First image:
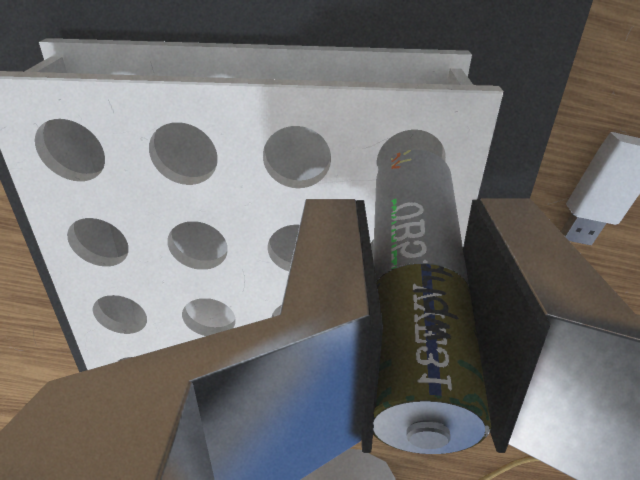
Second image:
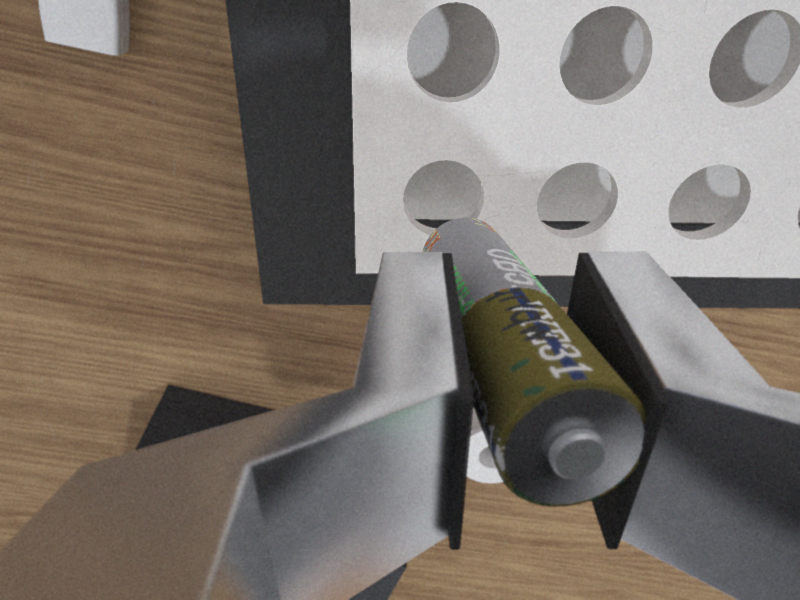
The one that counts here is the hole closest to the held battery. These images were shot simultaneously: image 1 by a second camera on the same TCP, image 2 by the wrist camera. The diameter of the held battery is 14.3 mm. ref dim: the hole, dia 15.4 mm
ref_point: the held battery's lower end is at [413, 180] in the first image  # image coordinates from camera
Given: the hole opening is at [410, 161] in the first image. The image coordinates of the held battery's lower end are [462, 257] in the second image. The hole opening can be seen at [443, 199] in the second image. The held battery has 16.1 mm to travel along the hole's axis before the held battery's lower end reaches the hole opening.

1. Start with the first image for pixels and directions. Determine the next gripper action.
Tilt the held battery's rear end 7° to the right and 5° toward the viewer, pivoting on its tip. Move the held battery 0.5 mm to the right and 4.5 mm away from the viewer. Then push it straight in.
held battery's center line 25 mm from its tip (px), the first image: [418, 274]
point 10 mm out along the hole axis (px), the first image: [417, 183]
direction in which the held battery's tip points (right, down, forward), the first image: [0.11, -0.68, 0.73]
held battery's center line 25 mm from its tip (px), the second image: [501, 324]
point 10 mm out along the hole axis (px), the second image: [448, 221]
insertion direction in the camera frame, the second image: [-0.02, -0.53, 0.85]
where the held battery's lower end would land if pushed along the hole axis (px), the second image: [453, 219]
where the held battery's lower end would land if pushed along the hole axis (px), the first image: [403, 145]
